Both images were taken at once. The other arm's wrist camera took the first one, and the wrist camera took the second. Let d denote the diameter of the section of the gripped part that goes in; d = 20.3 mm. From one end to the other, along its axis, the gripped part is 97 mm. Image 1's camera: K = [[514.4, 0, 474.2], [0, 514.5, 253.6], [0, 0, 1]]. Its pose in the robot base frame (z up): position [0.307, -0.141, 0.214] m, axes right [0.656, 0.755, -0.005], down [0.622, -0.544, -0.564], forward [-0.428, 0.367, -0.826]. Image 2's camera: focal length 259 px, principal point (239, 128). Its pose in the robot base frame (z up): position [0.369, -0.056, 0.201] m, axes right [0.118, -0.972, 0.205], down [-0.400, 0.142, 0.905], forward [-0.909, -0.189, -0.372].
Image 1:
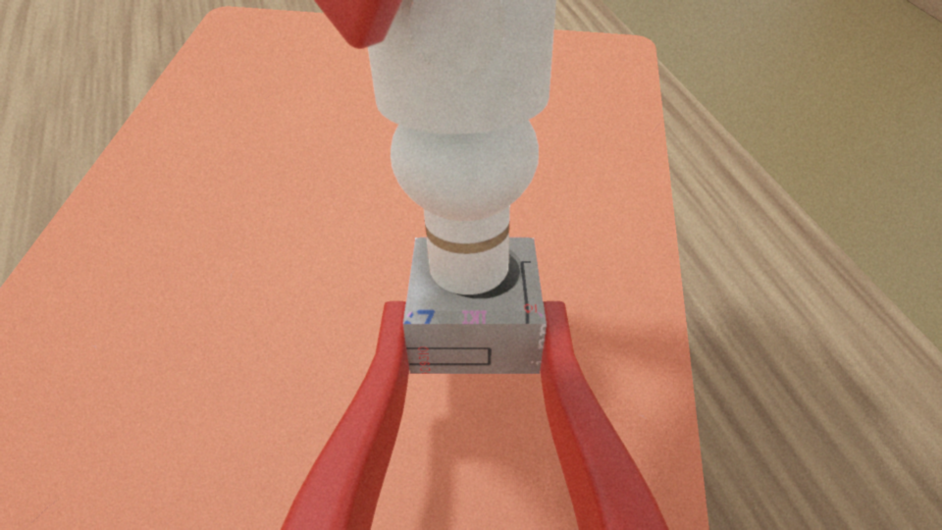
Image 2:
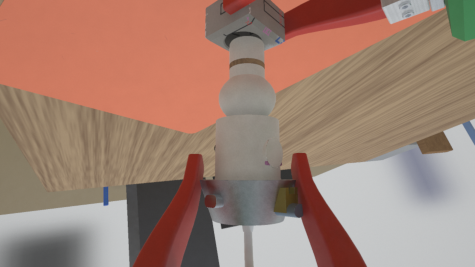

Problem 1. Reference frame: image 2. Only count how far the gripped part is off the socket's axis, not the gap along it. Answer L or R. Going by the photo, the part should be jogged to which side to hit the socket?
L

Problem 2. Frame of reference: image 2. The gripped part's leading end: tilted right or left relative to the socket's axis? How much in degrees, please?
0°

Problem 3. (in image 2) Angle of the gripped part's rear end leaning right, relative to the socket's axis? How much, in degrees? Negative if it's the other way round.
0

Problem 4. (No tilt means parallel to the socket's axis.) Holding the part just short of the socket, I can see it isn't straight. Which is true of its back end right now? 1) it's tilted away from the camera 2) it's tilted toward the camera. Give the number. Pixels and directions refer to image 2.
1

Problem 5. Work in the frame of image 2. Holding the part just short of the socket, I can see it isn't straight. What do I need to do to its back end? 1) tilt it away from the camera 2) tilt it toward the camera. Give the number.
2

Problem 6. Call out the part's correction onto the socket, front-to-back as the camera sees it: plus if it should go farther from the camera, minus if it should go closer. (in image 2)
-1.6 mm

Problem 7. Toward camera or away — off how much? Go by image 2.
1.6 mm away from the camera.

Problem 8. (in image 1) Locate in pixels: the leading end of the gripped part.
(469, 268)

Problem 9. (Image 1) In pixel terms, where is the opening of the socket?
(479, 268)

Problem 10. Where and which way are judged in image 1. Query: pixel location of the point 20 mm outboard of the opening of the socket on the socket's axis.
(480, 204)

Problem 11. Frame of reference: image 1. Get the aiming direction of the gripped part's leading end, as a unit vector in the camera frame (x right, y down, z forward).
[0.02, 0.78, 0.63]

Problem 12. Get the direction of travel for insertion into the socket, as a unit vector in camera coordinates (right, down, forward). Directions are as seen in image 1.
[0.00, 0.76, 0.65]

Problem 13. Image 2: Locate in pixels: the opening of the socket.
(242, 42)

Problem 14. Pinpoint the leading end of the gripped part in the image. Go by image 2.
(246, 44)

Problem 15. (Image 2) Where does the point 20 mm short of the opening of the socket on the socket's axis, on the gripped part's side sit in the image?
(243, 74)

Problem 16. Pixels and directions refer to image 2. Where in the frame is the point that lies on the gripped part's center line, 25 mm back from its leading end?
(247, 85)

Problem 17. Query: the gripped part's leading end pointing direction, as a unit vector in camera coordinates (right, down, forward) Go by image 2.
[0.00, -0.98, 0.18]

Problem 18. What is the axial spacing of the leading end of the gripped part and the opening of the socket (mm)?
0.5

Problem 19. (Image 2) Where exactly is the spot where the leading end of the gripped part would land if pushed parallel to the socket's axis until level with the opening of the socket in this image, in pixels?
(246, 44)

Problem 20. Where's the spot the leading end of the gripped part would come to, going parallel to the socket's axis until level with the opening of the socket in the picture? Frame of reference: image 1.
(469, 270)
